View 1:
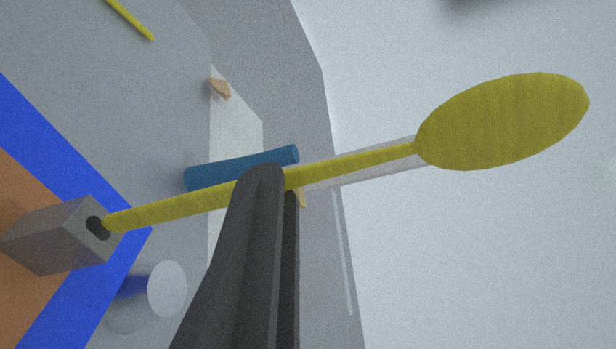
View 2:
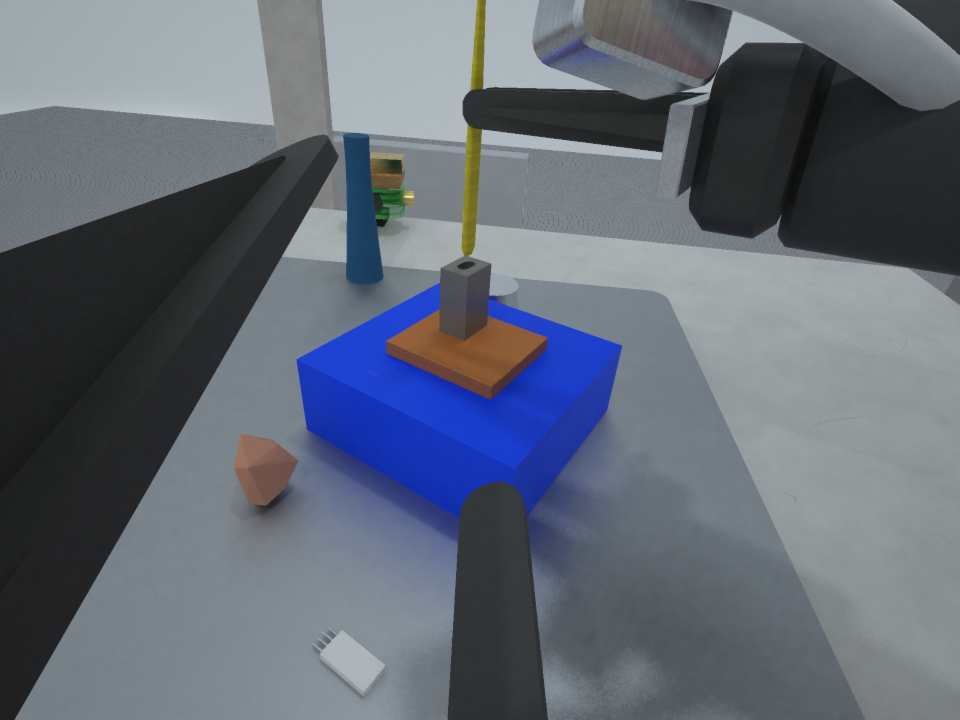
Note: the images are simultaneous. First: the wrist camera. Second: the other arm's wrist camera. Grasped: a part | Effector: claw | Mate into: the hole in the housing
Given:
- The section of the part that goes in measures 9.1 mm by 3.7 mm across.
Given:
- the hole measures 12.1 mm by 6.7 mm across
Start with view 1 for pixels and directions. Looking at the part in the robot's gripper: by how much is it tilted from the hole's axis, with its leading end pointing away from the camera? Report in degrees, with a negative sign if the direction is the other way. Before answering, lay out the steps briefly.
Leading end at (106, 225)
50 mm back along its center line: (216, 197)
If it were straight, that would be at (217, 197)
The difference has a component of 1.3 px closer to the camera
At about 1.6 px/mm, that's 1.3 / 1.6 = 0.8 mm
Its rear end leans asin(0.8 / 50) = 1° that way, so its leading end points farther from the camera
So: 1

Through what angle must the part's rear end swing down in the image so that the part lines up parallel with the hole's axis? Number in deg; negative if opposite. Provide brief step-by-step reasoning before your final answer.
Leading end at (106, 225)
50 mm back along its center line: (216, 197)
If it were straight, that would be at (217, 197)
The difference has a component of 0.1 px up in the image
At about 2.9 px/mm, that's 0.1 / 2.9 = 0.0 mm
Its rear end leans asin(0.0 / 50) = 0° that way
So: 0

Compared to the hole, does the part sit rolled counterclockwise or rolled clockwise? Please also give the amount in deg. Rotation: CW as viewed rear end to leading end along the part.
Clockwise, 1°

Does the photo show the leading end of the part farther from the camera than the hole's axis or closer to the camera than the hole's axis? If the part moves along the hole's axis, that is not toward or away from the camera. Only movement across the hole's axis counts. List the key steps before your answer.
View 1: leading end at (106, 225), hole at (98, 228)
View 2: leading end at (467, 254), hole at (466, 265)
Let g be the gap along the axis, d the offset away from view 1's camera, and s the offset downward in view 1
s ≈ -0.2 mm
In view 1 it looks 2.8 mm out along the axis: 0.65 g + 0.76 d = 2.8
In view 2 it looks 5.5 mm out along the axis: 0.92 g + 0.37 d + 0.13 s = 5.5
Solving: g = 6.9 mm, d = -2.2 mm
So: Closer
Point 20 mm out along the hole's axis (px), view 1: (138, 218)
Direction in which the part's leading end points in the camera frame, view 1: [-0.93, 0.24, 0.28]
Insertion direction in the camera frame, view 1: [-0.93, 0.24, 0.27]
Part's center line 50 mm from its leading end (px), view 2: (473, 154)
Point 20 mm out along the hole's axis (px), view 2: (468, 228)
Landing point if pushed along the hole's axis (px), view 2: (467, 266)
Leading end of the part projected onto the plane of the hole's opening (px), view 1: (93, 228)
